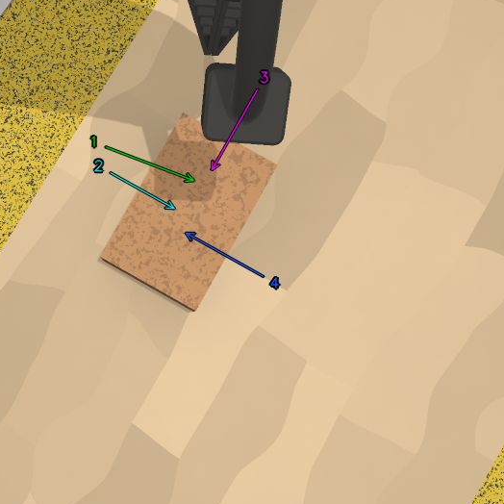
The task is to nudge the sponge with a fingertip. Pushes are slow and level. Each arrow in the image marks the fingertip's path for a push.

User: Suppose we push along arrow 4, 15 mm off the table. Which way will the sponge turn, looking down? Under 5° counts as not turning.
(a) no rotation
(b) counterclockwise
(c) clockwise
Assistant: c

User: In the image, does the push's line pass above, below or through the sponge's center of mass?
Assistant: Below it

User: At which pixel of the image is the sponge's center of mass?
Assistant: (188, 214)

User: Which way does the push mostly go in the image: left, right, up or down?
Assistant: left
